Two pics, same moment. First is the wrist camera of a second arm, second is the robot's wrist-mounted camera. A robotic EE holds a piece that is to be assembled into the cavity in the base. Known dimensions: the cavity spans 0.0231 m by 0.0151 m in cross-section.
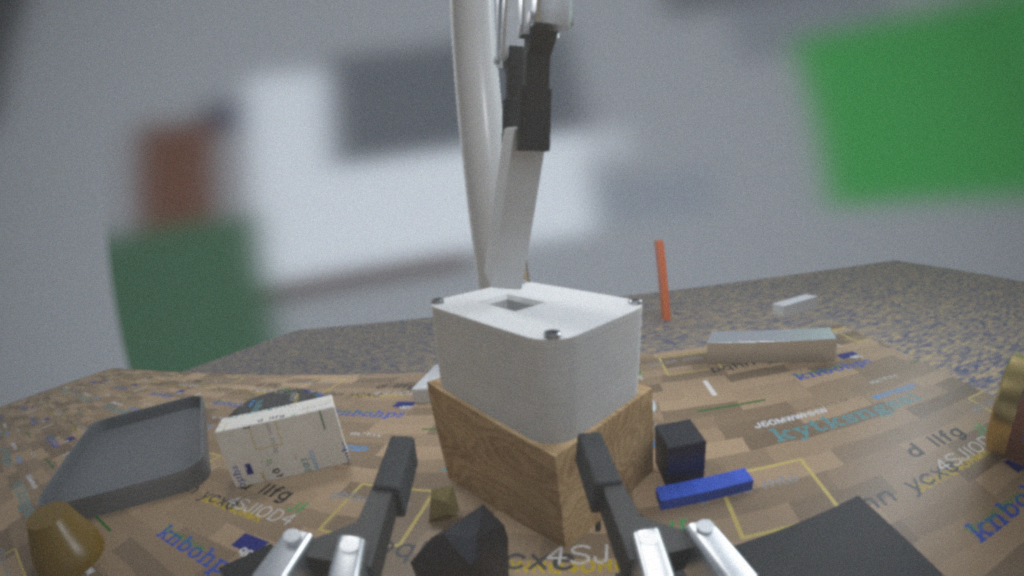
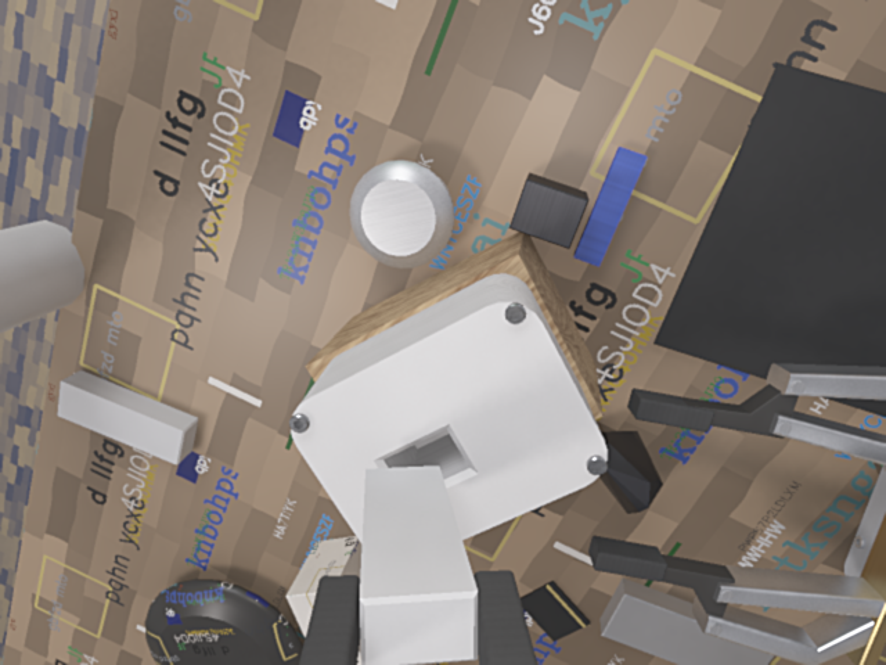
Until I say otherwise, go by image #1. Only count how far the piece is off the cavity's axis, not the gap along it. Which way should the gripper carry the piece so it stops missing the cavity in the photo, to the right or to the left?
It should carry it to the right.

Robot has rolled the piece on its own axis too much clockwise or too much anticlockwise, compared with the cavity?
clockwise

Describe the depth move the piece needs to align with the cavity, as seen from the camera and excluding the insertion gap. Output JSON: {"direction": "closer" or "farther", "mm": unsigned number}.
{"direction": "closer", "mm": 5.5}

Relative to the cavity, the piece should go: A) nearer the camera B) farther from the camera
A

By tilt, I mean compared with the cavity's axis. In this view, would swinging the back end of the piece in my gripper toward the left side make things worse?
No

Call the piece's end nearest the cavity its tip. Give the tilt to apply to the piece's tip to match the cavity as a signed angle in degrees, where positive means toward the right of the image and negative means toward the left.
+11°

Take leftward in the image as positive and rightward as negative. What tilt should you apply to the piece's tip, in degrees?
-11°

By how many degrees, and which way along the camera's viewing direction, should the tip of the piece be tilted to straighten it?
8° toward the camera
